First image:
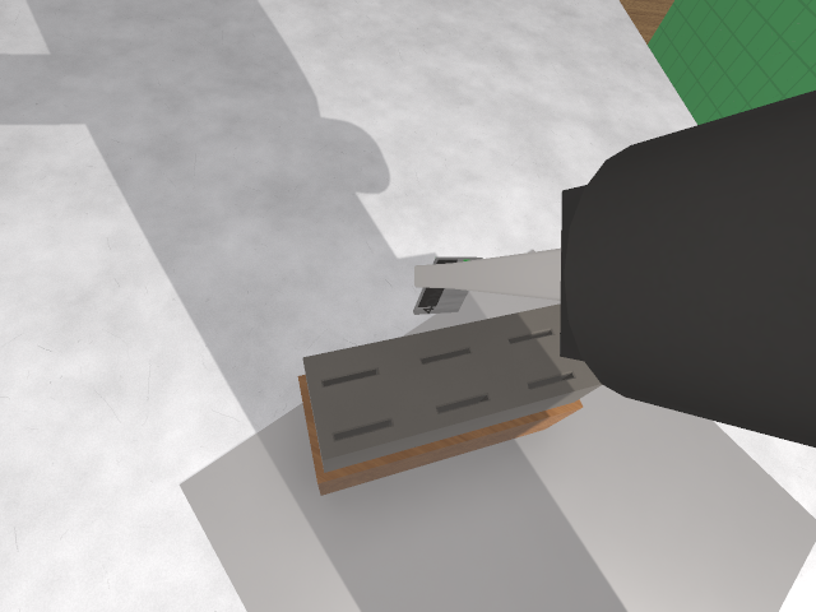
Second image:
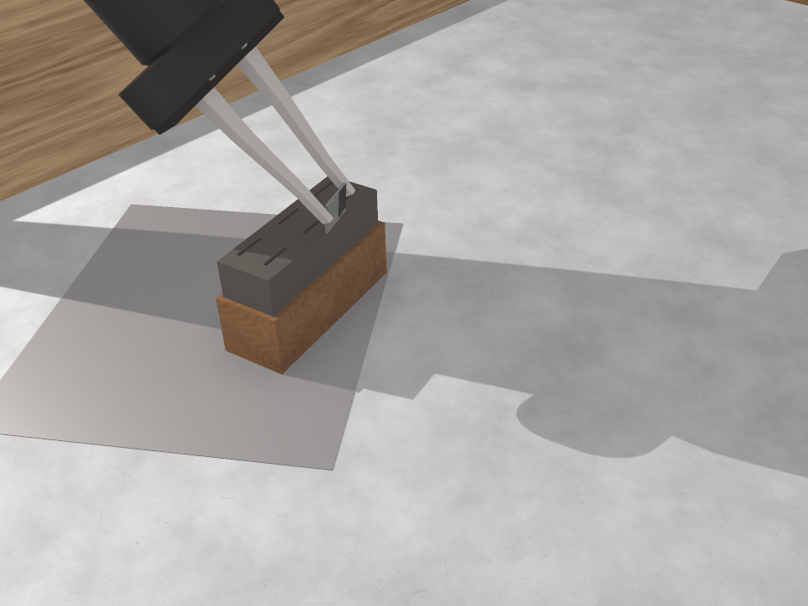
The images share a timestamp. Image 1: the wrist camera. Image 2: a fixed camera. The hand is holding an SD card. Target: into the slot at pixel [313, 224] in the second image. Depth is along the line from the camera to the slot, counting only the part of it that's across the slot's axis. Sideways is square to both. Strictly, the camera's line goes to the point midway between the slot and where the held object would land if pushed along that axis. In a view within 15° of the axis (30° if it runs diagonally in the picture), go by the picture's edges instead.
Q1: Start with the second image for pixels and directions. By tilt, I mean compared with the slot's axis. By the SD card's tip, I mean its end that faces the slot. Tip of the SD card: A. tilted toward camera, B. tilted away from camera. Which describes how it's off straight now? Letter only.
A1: B
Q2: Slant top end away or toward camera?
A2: away
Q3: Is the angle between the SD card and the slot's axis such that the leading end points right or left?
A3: left
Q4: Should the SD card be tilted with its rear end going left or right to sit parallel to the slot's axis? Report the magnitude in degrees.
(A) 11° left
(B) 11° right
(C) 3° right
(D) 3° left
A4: D
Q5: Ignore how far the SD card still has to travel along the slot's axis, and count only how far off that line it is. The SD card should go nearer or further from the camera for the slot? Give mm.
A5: Further, 11.2 mm.
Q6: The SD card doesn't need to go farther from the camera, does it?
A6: Yes, it does.
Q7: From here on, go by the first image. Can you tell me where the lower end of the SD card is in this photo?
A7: [435, 312]
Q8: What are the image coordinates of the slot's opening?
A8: [446, 355]
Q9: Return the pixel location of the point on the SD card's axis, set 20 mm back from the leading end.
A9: [450, 279]
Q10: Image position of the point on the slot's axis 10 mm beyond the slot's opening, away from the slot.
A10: [451, 346]
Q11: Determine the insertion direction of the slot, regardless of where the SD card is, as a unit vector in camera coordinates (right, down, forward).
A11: [-0.15, 0.49, 0.86]
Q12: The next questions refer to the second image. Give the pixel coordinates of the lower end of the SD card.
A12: [335, 222]
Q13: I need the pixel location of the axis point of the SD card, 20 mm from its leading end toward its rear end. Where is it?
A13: [335, 204]
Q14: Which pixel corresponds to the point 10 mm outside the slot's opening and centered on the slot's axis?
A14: [312, 212]
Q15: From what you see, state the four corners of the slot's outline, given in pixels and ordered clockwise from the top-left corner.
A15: [302, 232], [322, 216], [324, 216], [305, 232]
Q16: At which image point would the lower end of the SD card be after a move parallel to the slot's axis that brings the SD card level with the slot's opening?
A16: [336, 231]
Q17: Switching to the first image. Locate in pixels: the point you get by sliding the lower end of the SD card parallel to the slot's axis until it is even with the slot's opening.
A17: [432, 320]
